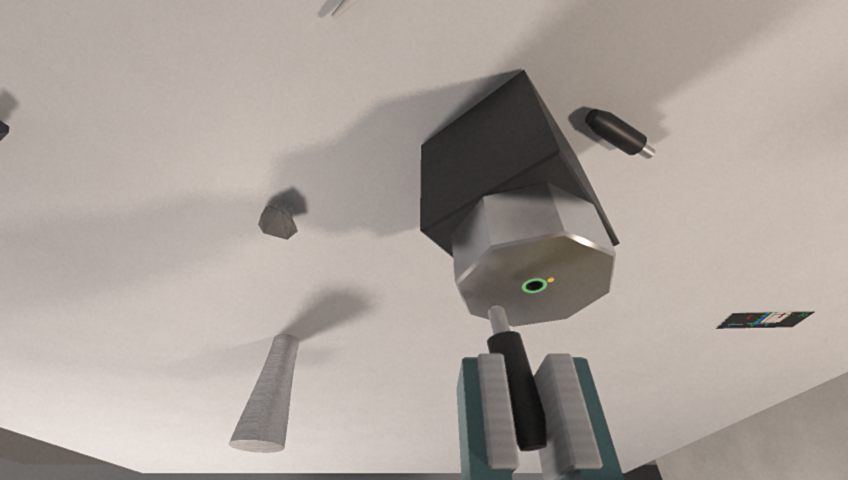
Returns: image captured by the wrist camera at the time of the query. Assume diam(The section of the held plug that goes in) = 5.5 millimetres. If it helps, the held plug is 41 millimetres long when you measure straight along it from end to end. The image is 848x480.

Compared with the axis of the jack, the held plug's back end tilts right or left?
Right
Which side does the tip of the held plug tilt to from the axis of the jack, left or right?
Left
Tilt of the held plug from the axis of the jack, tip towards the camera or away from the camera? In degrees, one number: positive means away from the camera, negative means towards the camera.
-3
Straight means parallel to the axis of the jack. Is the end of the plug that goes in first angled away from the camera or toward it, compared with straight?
toward
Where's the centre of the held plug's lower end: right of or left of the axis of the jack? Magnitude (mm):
Left, 14.2 mm
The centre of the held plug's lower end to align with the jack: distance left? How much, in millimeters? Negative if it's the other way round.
-14.2
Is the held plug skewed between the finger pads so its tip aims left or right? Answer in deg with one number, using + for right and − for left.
-6
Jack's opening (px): (534, 285)
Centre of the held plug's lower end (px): (495, 308)
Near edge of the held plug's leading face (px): (494, 306)
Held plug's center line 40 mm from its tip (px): (531, 441)
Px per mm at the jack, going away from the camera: 1.6
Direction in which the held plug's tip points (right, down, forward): [-0.11, -0.75, 0.65]
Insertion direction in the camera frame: [0.00, -0.74, 0.67]
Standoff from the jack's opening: 7.4 mm
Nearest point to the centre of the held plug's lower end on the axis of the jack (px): (539, 304)
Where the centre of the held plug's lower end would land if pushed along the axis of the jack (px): (492, 290)
